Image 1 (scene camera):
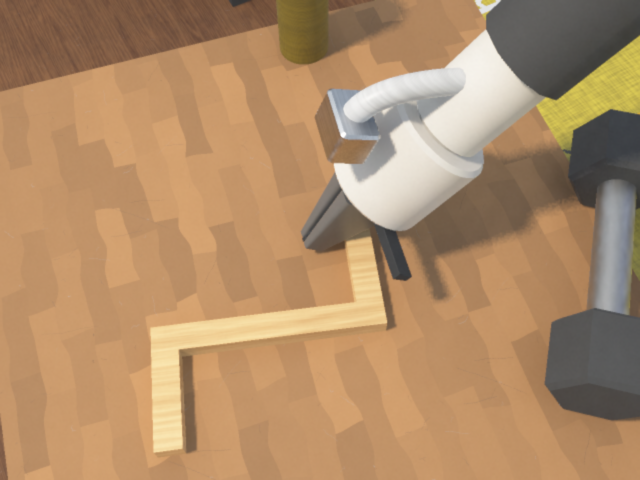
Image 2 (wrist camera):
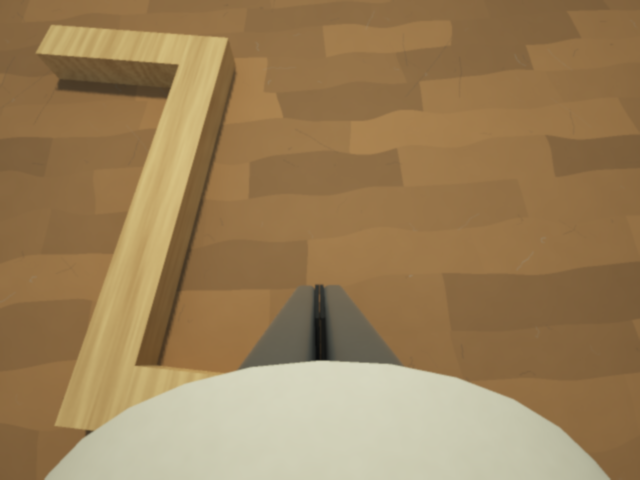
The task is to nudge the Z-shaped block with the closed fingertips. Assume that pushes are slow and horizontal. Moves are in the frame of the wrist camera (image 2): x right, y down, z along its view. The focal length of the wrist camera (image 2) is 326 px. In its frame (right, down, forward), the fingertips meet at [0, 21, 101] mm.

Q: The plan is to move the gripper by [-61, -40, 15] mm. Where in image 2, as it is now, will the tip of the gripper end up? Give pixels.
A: [149, 185]

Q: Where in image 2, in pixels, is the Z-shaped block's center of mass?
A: [169, 197]

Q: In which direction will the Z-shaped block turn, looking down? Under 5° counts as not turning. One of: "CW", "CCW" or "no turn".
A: no turn

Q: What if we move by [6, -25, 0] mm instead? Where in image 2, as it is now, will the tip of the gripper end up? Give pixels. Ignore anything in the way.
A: [339, 224]

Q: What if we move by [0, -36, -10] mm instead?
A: [319, 185]

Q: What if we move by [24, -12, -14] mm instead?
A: [408, 273]
